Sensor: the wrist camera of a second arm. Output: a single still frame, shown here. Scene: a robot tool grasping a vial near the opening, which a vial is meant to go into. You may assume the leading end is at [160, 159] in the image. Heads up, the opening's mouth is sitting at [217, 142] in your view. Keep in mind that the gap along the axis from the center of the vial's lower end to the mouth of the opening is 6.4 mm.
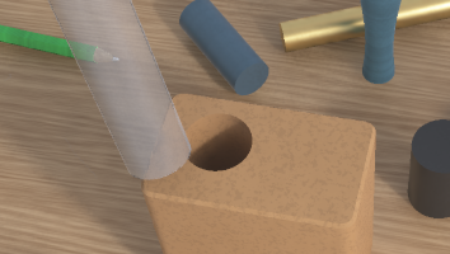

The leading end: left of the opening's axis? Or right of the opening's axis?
Left
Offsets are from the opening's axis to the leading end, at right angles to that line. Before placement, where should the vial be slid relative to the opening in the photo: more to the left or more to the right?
It should be slid more to the right.
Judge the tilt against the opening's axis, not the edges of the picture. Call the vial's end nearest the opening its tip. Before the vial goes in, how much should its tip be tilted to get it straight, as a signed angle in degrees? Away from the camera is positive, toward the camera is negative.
+19.5°
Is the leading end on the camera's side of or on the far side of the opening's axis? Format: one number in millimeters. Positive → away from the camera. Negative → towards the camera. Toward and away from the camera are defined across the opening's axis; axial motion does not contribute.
-6.3
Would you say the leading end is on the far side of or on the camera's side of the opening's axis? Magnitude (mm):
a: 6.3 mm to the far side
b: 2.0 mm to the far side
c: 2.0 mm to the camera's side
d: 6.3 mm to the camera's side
d
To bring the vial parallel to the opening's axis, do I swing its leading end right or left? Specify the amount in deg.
Left, 7.1°
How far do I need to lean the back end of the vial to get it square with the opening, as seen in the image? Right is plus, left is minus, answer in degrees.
7.1°
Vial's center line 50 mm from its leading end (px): [97, 18]
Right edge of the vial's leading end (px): [188, 150]
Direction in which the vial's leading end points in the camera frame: [0.23, 0.67, 0.70]
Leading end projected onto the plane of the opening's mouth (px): [163, 171]
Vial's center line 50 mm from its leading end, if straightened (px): [128, 51]
